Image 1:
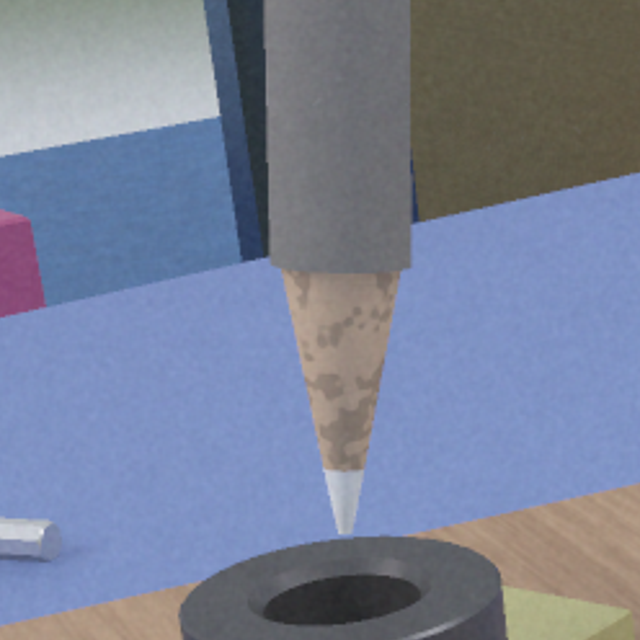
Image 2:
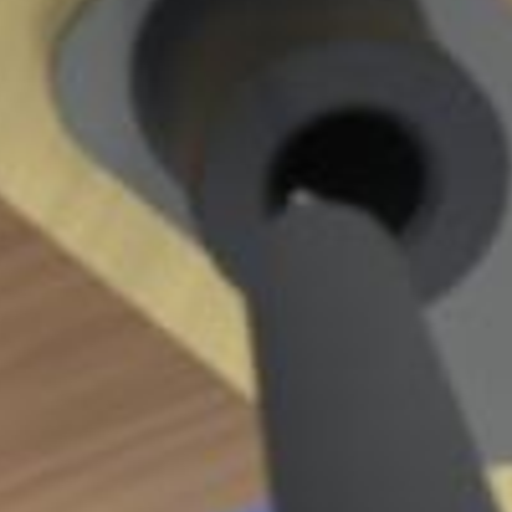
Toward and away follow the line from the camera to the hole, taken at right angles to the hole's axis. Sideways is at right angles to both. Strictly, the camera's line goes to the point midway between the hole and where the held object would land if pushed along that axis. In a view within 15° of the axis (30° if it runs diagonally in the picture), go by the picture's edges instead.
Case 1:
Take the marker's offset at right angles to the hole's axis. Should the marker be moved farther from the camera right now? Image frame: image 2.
Yes
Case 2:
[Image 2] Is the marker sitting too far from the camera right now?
No
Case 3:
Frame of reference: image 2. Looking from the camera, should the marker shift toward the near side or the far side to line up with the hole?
Far side
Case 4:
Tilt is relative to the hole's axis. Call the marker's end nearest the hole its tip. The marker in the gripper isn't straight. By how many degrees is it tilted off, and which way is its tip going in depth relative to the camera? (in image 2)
9°, tip away from the camera
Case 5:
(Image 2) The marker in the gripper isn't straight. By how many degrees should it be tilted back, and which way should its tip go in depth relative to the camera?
9°, tip toward the camera
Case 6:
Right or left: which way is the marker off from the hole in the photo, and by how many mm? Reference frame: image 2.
Left, 4.9 mm
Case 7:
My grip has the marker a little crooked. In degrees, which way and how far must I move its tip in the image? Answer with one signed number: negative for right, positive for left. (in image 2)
3°
